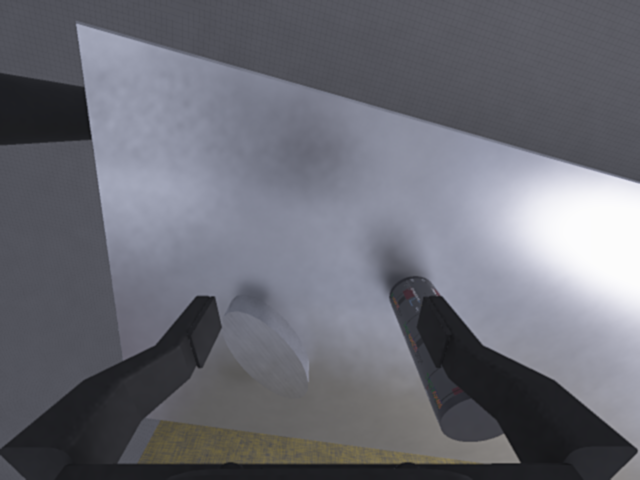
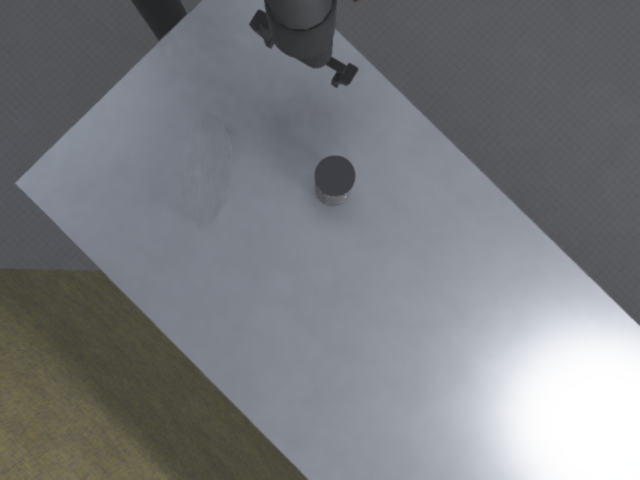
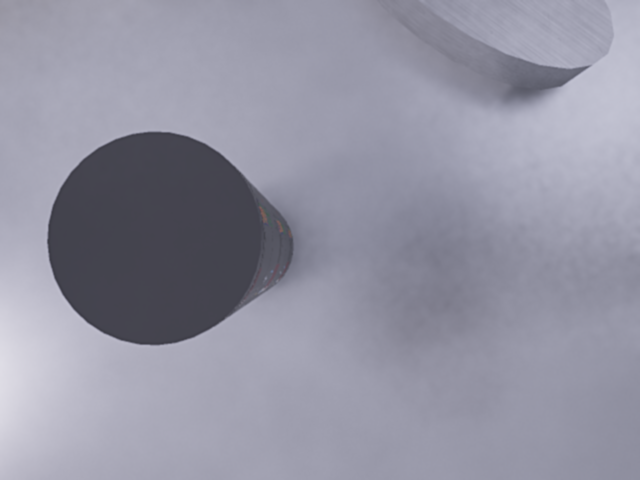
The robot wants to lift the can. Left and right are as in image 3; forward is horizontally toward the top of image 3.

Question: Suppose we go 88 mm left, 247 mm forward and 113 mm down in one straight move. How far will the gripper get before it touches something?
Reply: All the way
